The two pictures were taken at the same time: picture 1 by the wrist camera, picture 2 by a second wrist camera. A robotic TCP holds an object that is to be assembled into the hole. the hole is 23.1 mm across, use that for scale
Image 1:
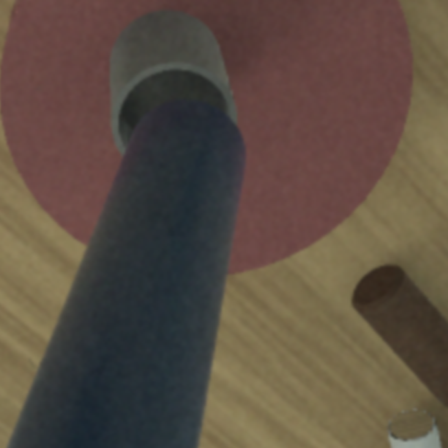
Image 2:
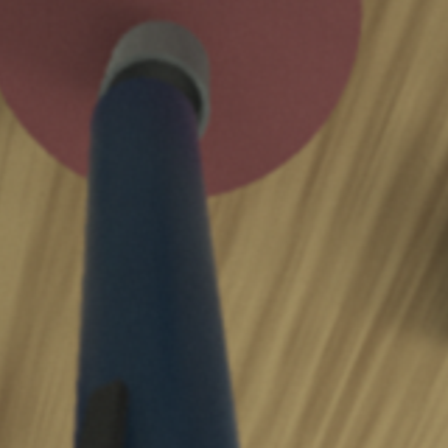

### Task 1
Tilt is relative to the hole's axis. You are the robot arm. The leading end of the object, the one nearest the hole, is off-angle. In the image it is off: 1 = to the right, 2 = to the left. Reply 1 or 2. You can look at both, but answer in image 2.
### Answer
2

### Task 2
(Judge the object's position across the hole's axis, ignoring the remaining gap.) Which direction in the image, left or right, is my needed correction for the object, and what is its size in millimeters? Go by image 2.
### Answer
Right, 1.3 mm

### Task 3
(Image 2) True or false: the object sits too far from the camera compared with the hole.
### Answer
False

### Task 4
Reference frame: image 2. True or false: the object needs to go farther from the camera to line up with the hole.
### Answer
True

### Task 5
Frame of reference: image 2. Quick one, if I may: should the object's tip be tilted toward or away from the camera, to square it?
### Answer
Away
